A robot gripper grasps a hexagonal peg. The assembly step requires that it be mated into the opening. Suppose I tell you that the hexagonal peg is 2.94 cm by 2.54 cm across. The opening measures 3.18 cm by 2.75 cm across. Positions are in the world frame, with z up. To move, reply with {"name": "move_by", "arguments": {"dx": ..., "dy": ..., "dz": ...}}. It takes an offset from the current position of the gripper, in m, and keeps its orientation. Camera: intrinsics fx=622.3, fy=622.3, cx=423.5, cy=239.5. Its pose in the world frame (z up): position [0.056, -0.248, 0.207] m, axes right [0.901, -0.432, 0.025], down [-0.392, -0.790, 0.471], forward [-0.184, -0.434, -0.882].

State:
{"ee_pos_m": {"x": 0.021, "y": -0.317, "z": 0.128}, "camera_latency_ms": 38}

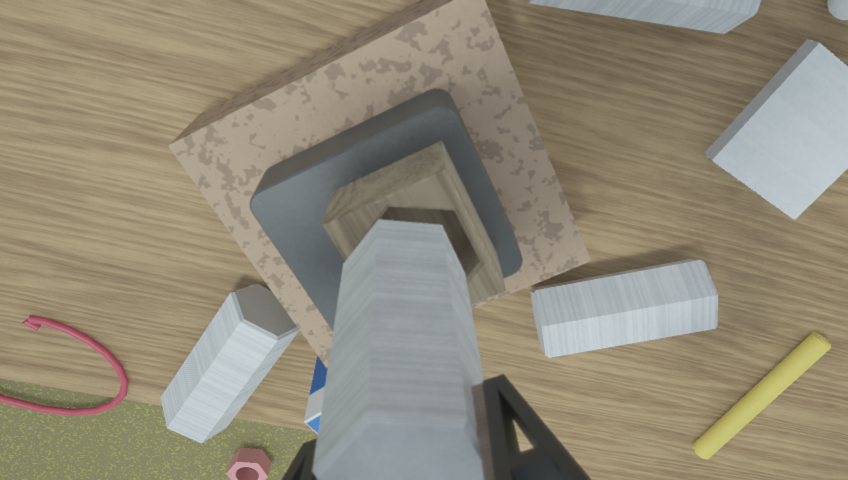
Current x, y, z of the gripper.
{"x": 0.021, "y": -0.317, "z": 0.128}
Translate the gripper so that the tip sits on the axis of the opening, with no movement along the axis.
{"name": "move_by", "arguments": {"dx": 0.002, "dy": -0.003, "dz": 0.000}}
